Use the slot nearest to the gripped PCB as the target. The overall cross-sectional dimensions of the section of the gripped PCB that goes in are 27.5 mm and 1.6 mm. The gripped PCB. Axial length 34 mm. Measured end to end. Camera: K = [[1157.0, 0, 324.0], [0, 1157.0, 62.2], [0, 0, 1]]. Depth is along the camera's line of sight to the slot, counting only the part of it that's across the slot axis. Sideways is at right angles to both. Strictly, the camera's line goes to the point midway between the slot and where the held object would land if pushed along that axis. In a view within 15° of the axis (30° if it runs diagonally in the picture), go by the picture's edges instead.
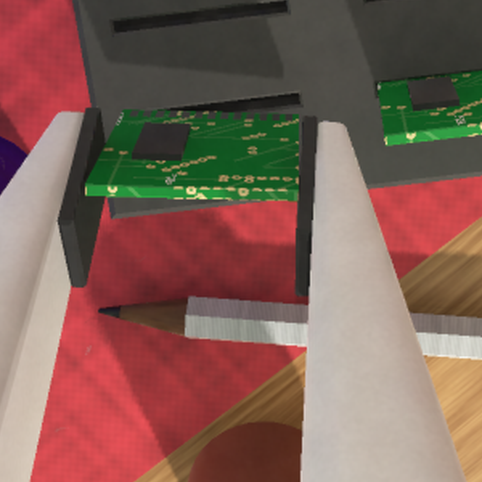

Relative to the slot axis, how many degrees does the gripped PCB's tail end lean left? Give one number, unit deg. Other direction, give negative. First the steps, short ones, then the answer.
Leading end at [211, 116]
30 mm back along its center line: [195, 181]
If it were straight, that would be at [187, 176]
The difference has a component of 9.3 px right
At about 7.56 px/mm, that's 9.3 / 7.56 = 1.2 mm
Its tail end leans asin(1.2 / 30) = 2° that way, so its leading end points left
Answer: -2
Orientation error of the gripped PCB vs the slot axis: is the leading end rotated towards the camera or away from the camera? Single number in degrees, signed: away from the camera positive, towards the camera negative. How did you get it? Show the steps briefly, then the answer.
If it were straight, the gripped PCB would be seen about 17° from end-on
It's seen about 17° from end-on
Its tail end leans 17 - 17 = 0°
Answer: 0
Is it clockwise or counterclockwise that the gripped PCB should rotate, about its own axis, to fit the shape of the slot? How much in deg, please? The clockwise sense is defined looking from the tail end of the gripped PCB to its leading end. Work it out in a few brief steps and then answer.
Across its leading end, its midline runs from [123, 113] to [298, 118]
Matched to the slot, that would run from [124, 127] to [297, 105]
So it's rolled about 9° clockwise
Answer: 9° counterclockwise
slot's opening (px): [214, 109]
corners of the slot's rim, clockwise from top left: [127, 113], [298, 93], [300, 104], [129, 125]
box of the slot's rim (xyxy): [127, 93, 300, 125]
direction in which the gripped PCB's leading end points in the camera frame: [-0.02, -0.24, 0.97]
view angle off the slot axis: 16°
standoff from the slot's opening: 4.0 mm
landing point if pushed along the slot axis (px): [213, 109]
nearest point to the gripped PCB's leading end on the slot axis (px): [211, 116]
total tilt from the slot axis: 2°
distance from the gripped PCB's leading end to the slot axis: 0.1 mm
